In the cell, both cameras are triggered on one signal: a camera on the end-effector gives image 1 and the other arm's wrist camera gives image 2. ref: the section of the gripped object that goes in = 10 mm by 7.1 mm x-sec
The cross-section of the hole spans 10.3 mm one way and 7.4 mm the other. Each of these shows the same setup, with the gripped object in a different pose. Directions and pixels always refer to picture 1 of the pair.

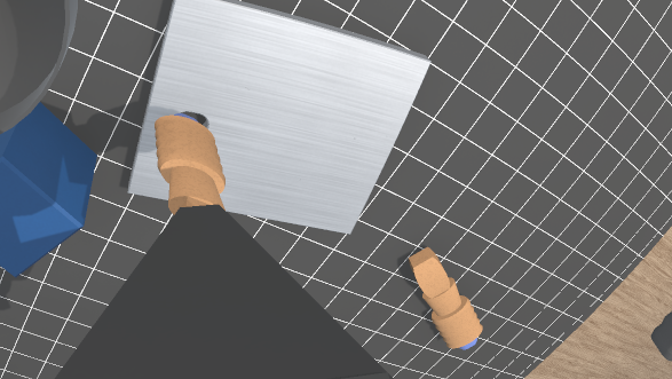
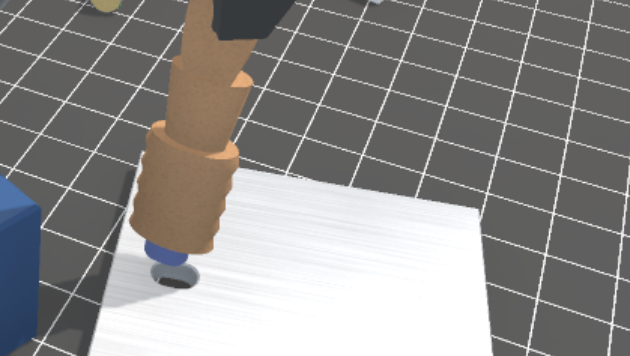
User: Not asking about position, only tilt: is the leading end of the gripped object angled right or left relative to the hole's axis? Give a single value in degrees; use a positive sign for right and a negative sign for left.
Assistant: -3.0
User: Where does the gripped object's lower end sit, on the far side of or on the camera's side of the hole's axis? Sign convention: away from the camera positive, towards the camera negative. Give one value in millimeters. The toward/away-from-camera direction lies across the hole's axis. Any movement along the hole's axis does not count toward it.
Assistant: -2
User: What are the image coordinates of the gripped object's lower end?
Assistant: [183, 125]
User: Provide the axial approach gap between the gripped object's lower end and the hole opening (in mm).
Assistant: 5 mm

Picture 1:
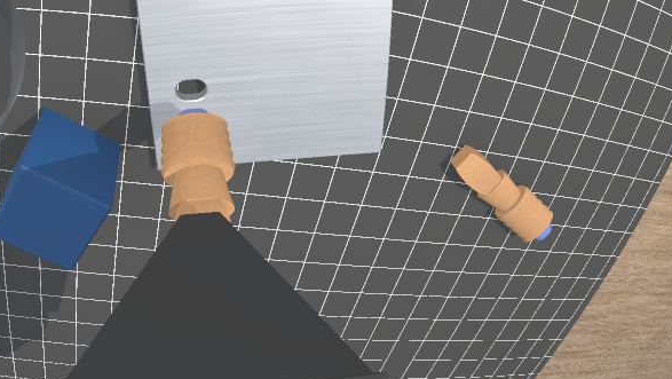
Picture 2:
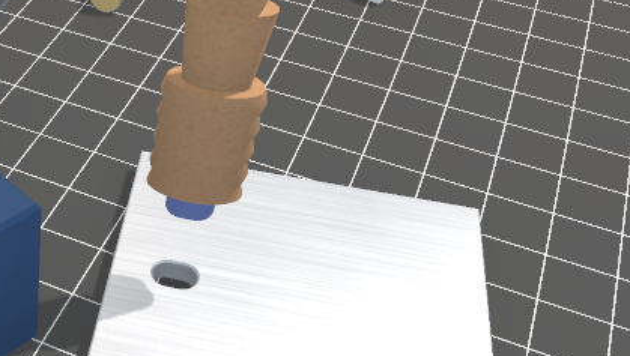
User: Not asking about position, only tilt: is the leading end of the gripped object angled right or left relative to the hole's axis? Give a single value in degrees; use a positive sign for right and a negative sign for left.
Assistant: 0.0
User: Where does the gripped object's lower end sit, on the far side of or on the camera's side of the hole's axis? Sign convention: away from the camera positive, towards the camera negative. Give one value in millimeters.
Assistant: 0
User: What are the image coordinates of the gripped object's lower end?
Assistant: [193, 118]
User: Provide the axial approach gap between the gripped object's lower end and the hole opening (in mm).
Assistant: 21 mm
